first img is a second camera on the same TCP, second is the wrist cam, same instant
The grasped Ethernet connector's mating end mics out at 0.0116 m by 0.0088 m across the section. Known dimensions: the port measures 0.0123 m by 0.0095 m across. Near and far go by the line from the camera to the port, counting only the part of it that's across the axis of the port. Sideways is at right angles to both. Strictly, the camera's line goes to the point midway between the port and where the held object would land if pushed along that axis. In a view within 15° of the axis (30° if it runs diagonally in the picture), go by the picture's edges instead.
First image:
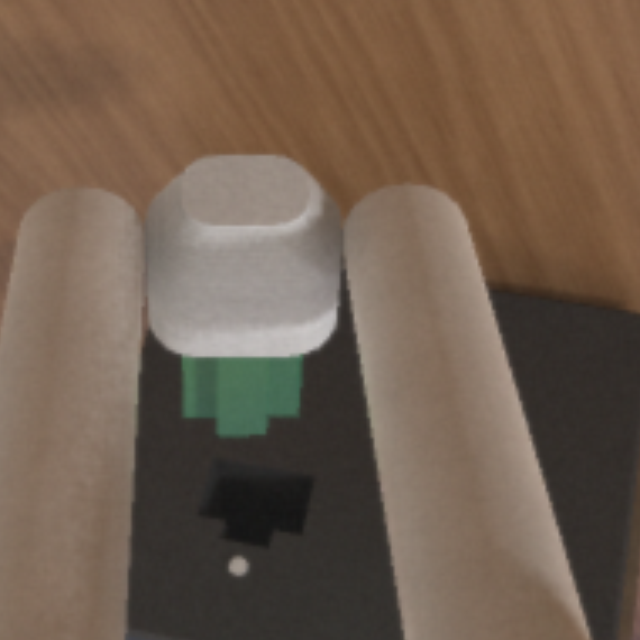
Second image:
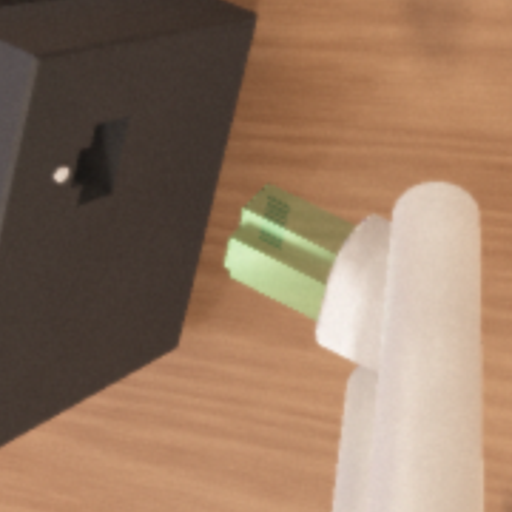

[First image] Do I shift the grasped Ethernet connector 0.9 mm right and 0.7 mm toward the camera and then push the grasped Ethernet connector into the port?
No. That move goes the wrong way. Tilt the grasped Ethernet connector's back end 8° left and 5° toward the camera, pivoting on its leading end. Twist it 15° clockwise, as seen from its back end. Move the grasped Ethernet connector 0.9 mm left and 0.7 mm toward the camera. Then guide it straight in.
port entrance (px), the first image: [256, 495]
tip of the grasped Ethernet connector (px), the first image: [240, 390]
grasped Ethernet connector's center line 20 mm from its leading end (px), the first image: [243, 274]
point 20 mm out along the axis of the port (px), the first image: [238, 419]
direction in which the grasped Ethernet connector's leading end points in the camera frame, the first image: [-0.02, 0.66, 0.76]
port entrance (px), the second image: [104, 160]
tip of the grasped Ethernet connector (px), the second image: [248, 228]
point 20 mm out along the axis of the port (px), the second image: [214, 213]
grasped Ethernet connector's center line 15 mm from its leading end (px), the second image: [343, 276]
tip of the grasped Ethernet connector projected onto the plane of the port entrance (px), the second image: [108, 161]
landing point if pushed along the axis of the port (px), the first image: [262, 488]
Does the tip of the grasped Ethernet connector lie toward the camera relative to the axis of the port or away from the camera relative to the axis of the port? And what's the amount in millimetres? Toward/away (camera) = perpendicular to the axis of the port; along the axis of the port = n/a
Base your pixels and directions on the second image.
1.1 mm away
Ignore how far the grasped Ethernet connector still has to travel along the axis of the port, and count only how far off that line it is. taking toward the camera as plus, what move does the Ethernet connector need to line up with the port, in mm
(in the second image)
+1.1 mm
